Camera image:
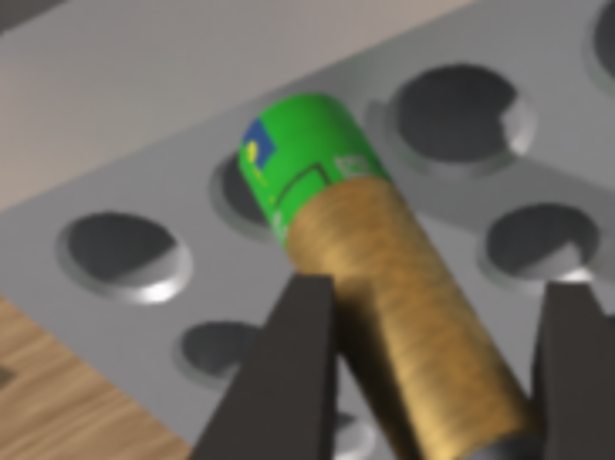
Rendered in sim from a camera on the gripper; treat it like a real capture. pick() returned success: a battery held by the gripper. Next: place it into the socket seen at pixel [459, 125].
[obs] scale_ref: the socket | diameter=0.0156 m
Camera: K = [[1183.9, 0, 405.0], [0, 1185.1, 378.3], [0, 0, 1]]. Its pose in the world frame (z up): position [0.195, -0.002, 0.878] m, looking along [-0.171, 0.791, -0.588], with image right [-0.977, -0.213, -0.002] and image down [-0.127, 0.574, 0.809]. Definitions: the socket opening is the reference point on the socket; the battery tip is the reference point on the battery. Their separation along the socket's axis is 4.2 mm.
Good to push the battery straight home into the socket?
No. Swing the battery's tail end 25° left, pivoting on its tip. Move the battery 19.3 mm right and 0.7 mm away from the camera. Then guide it straight in.

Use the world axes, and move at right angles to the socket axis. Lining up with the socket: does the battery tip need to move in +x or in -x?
-x

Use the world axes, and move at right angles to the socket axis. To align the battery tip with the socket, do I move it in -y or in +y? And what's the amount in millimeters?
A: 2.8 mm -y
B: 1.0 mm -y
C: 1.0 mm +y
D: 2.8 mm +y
A

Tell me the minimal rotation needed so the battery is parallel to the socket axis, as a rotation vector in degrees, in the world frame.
[-4, 24, 0]

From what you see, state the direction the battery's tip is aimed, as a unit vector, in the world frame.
[0.41, 0.08, -0.91]

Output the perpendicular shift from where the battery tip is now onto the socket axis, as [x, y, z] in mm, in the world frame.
[-19.1, -2.8, 0.0]
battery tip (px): x=296, y=140
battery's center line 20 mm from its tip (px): x=364, y=259
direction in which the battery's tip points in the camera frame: [-0.42, -0.74, 0.52]
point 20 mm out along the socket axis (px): x=464, y=249
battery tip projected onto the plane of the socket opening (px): x=298, y=116
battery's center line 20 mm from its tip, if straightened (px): x=285, y=270
